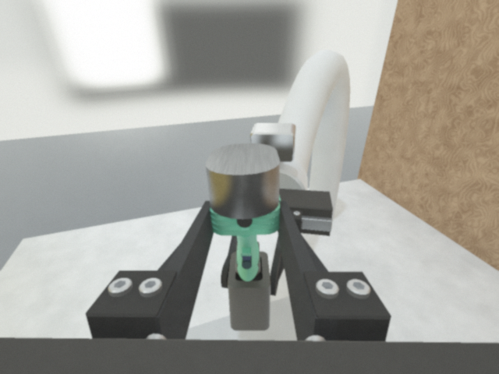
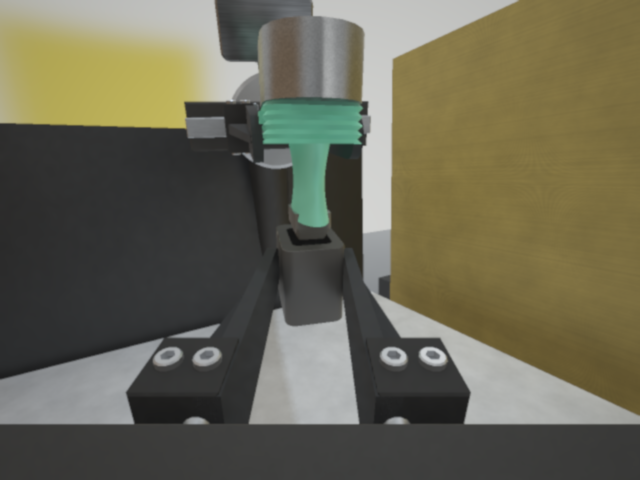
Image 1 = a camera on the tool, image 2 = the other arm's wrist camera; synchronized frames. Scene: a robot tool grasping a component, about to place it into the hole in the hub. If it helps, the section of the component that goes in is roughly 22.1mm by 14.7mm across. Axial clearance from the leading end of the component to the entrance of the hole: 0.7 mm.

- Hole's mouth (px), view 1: (249, 267)
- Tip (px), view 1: (248, 266)
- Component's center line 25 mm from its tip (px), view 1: (247, 234)
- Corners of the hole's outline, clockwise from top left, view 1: (237, 256), (261, 256), (262, 280), (235, 280)
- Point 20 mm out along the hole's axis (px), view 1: (248, 240)
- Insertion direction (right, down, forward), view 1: [0.02, 0.93, 0.37]
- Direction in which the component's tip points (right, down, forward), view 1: [0.04, 0.91, 0.42]
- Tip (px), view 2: (308, 233)
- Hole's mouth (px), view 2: (307, 235)
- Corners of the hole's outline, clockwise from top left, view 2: (286, 228), (320, 226), (332, 243), (293, 246)
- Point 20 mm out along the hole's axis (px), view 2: (307, 189)
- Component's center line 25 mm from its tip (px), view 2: (308, 175)
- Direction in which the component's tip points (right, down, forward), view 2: [0.00, 0.96, 0.29]
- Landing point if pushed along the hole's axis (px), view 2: (308, 235)
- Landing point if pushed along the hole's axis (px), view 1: (248, 267)
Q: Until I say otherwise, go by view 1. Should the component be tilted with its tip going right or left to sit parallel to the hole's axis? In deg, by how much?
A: 1.1° left
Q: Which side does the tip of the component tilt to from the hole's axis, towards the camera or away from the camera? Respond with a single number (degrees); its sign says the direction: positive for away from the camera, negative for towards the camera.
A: 3.2
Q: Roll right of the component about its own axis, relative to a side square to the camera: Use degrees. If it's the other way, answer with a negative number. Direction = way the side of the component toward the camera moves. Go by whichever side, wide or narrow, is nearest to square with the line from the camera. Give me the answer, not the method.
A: -2.6
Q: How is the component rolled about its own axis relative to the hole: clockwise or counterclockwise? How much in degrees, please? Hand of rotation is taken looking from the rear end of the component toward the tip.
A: 0.0°
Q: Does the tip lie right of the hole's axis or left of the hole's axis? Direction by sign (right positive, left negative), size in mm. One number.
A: -0.2
